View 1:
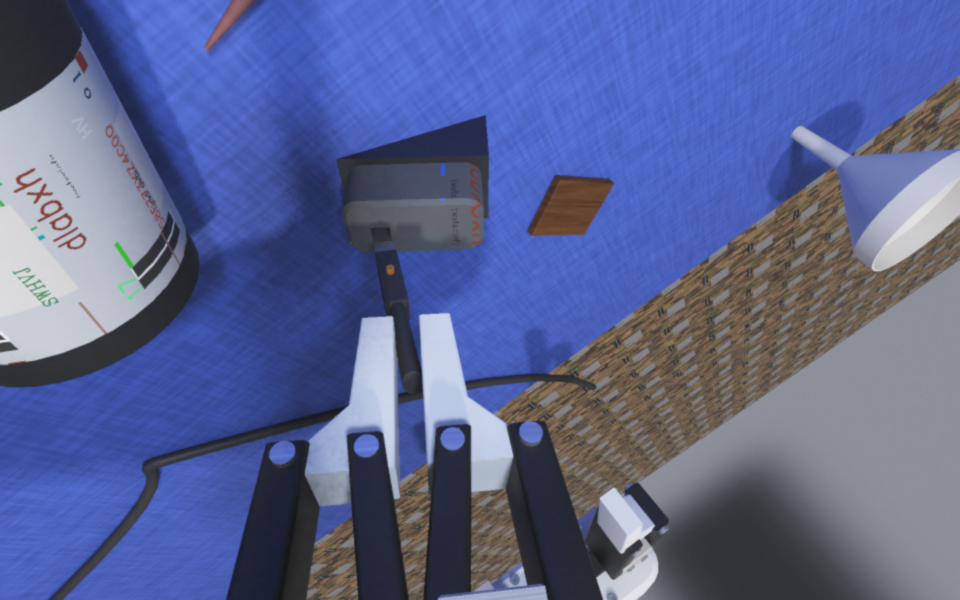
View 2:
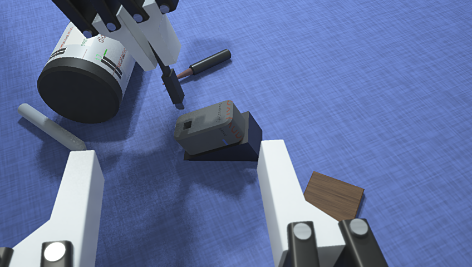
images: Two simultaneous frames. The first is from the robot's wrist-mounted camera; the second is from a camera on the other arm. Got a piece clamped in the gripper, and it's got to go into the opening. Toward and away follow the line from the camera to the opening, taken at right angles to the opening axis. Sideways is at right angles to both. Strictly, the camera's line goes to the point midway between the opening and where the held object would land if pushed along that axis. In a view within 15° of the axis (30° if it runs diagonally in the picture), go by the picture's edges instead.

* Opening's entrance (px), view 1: x=381, y=234
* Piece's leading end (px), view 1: x=383, y=247
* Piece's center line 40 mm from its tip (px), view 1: x=406, y=349
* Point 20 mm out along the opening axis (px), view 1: x=376, y=283
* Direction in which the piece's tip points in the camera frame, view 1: [-0.25, -0.68, 0.69]
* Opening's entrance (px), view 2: x=187, y=125
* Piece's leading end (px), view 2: x=182, y=107
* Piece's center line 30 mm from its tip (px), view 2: x=165, y=68
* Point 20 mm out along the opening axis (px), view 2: x=169, y=105
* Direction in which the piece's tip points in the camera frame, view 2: [0.24, 0.71, 0.66]
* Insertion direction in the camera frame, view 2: [0.45, 0.58, 0.67]
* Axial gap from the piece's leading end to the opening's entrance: 10.6 mm
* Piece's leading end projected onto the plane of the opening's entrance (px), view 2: x=191, y=118
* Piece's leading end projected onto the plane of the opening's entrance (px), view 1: x=386, y=221
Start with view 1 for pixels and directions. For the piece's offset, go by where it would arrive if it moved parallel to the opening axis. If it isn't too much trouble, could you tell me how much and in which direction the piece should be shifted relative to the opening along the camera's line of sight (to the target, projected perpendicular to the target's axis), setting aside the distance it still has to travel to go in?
5.6 mm away from the camera
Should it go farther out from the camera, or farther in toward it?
Farther out from the camera, 5.6 mm.
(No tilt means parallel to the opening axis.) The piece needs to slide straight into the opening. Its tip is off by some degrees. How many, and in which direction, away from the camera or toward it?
9 degrees, away from the camera.
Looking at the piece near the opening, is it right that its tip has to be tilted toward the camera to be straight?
Yes
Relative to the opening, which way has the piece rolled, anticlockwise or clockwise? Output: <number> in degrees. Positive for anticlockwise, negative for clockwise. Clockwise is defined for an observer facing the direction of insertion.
-3
